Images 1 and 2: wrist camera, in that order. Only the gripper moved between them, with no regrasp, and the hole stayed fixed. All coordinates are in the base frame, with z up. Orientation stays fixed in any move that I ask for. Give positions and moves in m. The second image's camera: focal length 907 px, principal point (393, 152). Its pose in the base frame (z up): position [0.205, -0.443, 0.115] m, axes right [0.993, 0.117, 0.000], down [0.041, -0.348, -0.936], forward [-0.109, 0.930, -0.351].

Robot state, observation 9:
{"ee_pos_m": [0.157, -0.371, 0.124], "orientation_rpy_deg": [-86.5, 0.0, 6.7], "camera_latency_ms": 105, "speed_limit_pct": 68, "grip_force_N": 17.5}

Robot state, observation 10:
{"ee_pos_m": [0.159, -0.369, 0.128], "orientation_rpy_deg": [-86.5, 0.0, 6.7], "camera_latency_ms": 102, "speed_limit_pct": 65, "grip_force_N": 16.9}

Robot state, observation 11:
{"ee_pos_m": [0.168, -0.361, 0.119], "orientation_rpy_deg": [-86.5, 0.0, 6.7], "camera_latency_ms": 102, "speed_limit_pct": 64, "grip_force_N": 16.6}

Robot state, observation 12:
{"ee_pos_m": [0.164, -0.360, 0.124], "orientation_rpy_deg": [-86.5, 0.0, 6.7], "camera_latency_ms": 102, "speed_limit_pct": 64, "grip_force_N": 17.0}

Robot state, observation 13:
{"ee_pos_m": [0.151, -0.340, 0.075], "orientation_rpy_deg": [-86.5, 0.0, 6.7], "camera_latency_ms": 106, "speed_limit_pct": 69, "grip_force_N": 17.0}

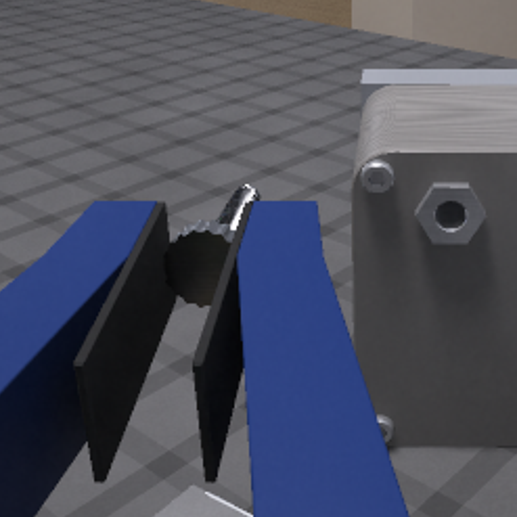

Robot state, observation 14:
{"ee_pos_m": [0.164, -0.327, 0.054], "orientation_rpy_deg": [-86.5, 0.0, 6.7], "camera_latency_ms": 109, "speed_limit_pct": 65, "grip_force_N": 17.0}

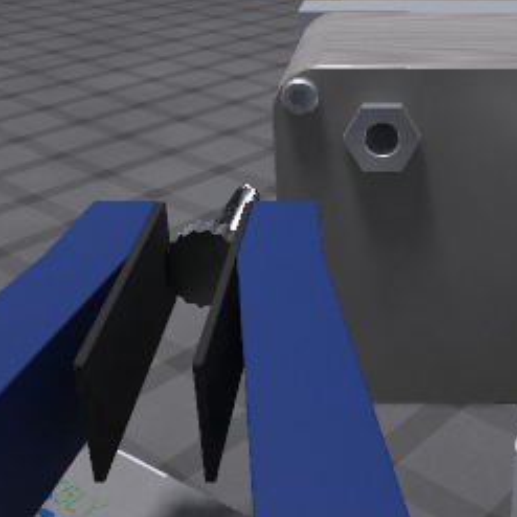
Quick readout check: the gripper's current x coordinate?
0.164 m
